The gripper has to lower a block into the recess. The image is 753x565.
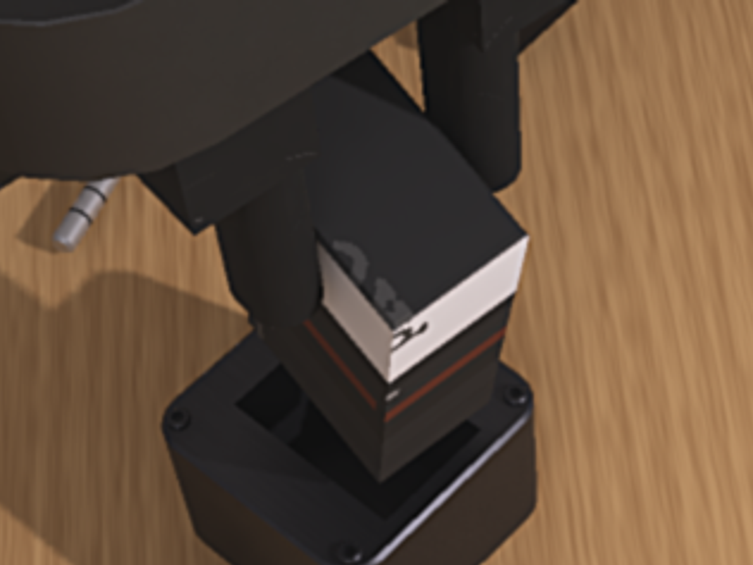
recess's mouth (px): [356, 417]
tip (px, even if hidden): [368, 363]
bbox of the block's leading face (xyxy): [255, 252, 482, 478]
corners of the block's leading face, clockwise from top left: [255, 324], [358, 252], [482, 402], [380, 478]
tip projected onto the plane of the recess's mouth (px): [374, 400]
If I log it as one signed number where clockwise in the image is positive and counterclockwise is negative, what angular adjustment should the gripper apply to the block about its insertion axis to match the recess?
-9°
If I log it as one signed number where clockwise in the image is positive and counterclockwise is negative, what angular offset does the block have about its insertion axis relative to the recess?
9°
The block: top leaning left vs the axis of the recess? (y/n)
no
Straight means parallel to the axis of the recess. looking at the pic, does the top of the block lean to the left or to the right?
right
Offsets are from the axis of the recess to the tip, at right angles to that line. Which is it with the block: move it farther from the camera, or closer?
Move it closer to the camera, 3 mm.
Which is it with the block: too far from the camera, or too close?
Too far from the camera, 3 mm.
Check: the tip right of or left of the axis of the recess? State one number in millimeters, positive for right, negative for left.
4
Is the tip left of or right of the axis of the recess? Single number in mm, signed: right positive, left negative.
4
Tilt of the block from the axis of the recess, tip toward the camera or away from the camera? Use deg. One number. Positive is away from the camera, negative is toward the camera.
16
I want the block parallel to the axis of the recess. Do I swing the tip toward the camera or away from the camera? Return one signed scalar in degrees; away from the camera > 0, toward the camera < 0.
-16
